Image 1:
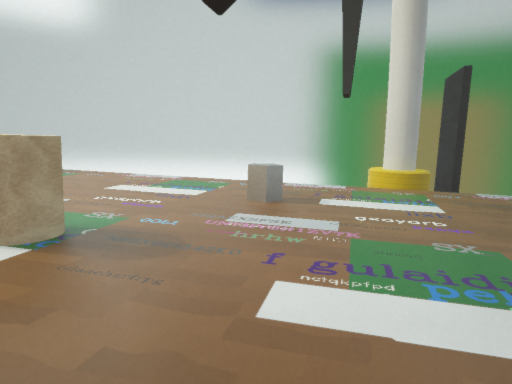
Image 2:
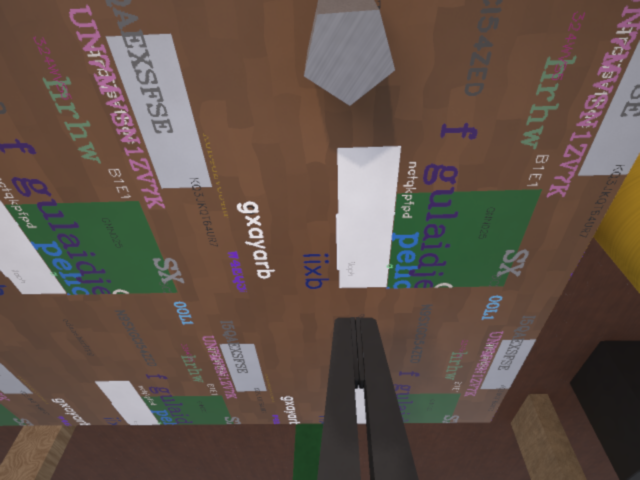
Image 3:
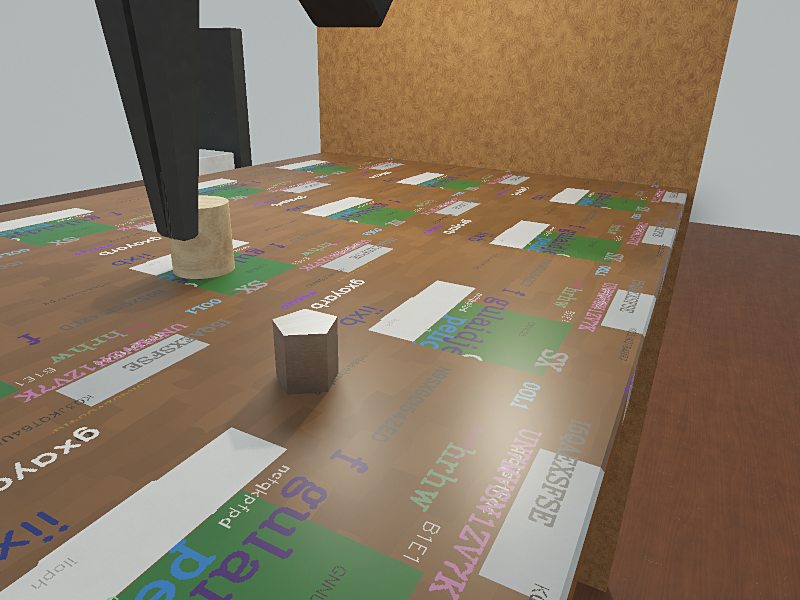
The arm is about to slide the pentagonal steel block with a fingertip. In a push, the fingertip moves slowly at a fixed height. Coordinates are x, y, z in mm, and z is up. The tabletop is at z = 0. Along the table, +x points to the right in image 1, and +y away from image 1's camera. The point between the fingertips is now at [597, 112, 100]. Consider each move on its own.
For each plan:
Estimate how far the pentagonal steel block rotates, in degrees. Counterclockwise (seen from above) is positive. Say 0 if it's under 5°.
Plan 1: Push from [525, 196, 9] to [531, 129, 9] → -32
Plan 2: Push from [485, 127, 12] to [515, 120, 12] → 14
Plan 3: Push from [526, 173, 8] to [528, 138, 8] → -22
